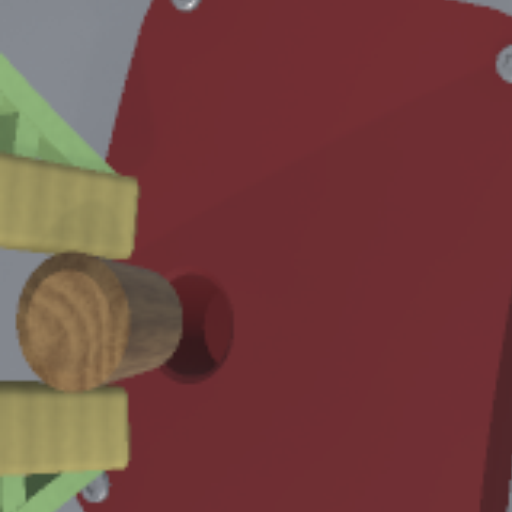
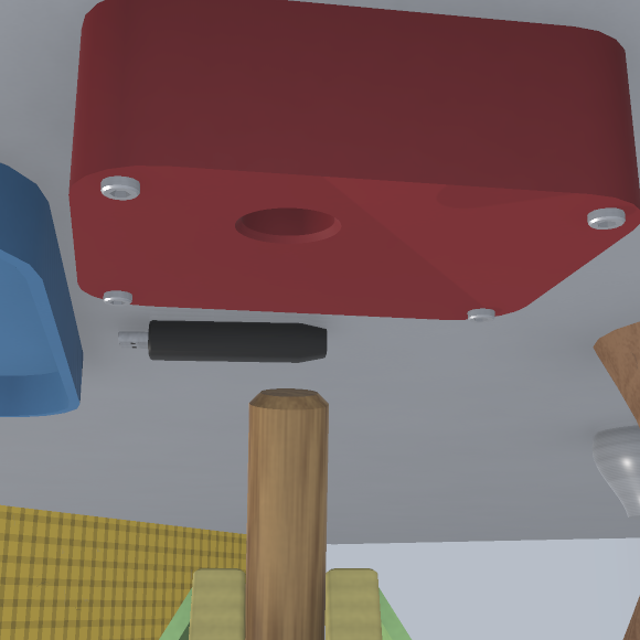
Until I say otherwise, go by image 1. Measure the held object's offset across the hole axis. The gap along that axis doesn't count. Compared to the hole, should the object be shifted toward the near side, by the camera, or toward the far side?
Toward the far side, 3.8 mm.
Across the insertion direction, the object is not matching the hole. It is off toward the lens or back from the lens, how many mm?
Toward the lens, 3.8 mm.
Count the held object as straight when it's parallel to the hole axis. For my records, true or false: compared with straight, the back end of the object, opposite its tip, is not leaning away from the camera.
True
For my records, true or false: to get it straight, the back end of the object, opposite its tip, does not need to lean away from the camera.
False
